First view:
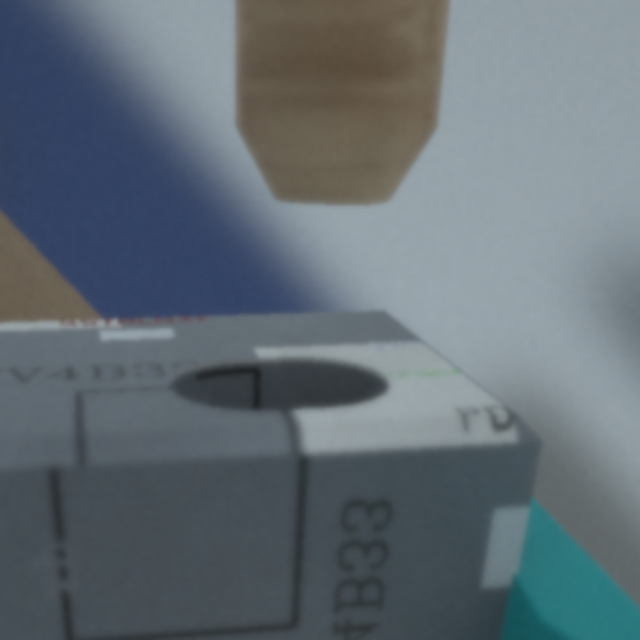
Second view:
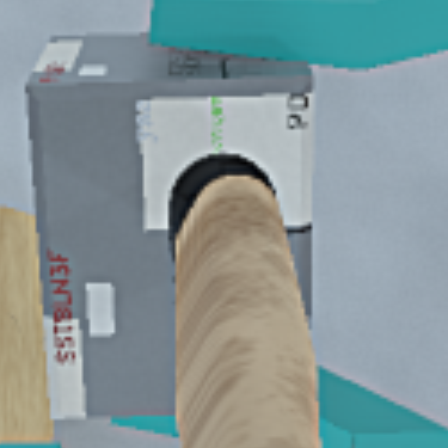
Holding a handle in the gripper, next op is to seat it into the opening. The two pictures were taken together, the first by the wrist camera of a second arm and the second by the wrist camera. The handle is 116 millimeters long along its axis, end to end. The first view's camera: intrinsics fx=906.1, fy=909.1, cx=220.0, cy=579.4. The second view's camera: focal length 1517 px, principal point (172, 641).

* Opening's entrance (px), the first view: (279, 381)
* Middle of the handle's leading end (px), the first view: (331, 198)
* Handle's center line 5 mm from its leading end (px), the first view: (336, 107)
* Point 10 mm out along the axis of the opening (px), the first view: (285, 225)
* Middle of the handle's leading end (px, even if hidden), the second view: (226, 225)
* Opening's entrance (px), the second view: (223, 224)
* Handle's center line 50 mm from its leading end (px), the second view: (247, 411)
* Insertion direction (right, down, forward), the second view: [0.01, -0.49, 0.87]
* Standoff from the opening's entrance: 12 mm
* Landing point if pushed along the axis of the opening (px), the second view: (224, 197)
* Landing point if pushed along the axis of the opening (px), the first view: (320, 380)

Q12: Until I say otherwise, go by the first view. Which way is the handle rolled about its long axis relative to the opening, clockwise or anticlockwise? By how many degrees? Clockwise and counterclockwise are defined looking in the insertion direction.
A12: Clockwise, 30 degrees

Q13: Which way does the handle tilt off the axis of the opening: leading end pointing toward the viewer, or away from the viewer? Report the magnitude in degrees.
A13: Away, 1 degree

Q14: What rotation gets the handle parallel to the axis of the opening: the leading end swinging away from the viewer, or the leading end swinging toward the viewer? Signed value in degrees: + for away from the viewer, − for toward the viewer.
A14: -1
